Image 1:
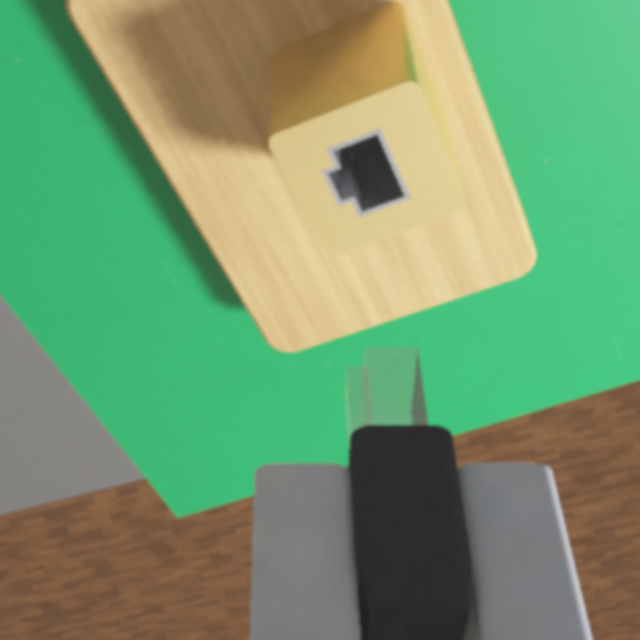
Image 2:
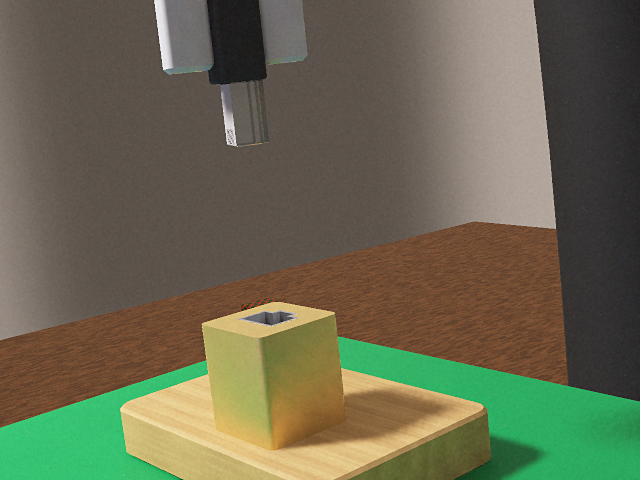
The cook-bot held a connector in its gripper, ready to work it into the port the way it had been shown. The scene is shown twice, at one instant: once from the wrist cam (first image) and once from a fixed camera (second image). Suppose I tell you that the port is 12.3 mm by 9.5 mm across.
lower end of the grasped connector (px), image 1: (388, 378)
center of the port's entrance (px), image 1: (369, 174)
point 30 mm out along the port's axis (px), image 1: (383, 295)
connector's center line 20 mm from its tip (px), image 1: (400, 498)
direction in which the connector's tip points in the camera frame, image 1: [0.00, -0.68, 0.74]
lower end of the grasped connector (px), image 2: (245, 144)
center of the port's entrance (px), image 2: (268, 318)
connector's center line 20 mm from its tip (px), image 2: (235, 60)
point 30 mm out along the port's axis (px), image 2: (253, 198)
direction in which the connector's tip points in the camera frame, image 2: [0.10, 0.98, 0.17]
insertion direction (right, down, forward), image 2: [0.11, 0.98, 0.18]
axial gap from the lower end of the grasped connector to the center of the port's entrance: 42.9 mm
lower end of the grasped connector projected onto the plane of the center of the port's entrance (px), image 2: (265, 315)
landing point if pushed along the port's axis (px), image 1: (367, 192)
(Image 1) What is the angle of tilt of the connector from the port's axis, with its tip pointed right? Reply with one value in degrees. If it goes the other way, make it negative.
0.5
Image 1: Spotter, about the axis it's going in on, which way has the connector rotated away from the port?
Clockwise
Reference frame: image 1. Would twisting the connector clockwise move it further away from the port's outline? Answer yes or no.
Yes
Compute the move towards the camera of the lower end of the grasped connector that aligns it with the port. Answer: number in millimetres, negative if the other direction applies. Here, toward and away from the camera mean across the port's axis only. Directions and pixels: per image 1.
3.3
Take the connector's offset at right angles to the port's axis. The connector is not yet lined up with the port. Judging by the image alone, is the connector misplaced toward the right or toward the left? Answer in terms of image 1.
Toward the left
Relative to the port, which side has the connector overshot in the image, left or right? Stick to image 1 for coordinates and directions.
Left
